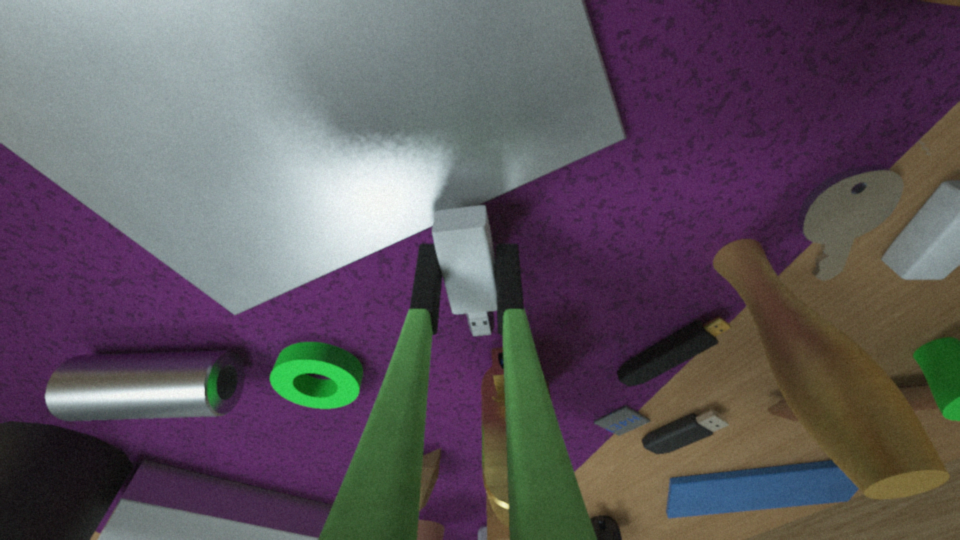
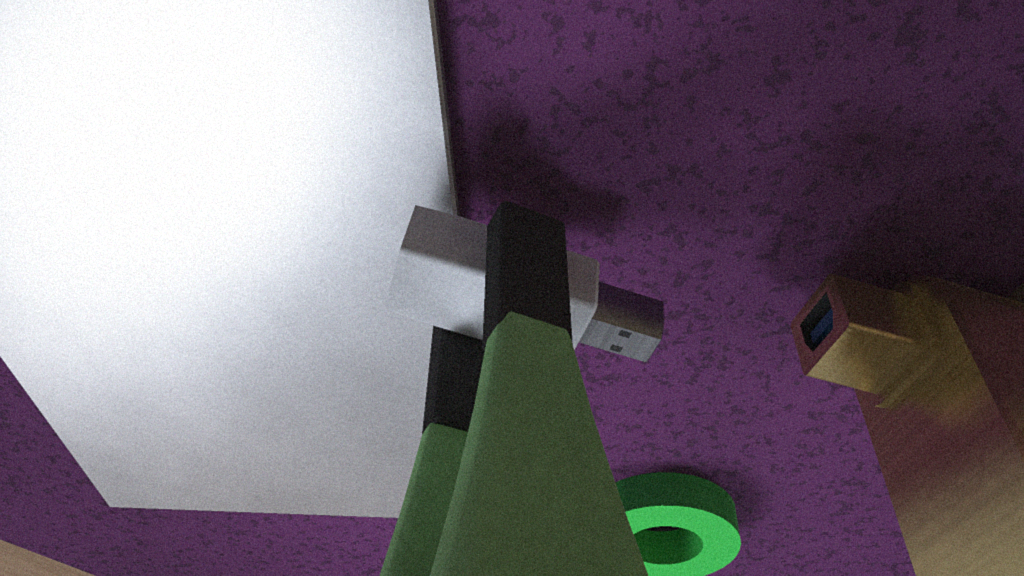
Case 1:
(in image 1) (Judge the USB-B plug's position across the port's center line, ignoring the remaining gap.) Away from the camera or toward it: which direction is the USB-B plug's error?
Toward the camera.
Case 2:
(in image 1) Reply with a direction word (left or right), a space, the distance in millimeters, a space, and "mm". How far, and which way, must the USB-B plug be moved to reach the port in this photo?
right 7 mm
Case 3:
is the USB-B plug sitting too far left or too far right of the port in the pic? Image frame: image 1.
too far left
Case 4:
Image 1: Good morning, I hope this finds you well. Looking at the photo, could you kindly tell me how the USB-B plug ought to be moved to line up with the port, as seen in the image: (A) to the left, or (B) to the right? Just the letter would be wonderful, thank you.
B
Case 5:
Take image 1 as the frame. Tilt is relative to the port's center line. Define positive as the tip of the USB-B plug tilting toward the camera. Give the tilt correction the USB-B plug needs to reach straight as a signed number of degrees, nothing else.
-3
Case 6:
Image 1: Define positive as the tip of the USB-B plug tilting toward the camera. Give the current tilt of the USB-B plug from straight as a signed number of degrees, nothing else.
3
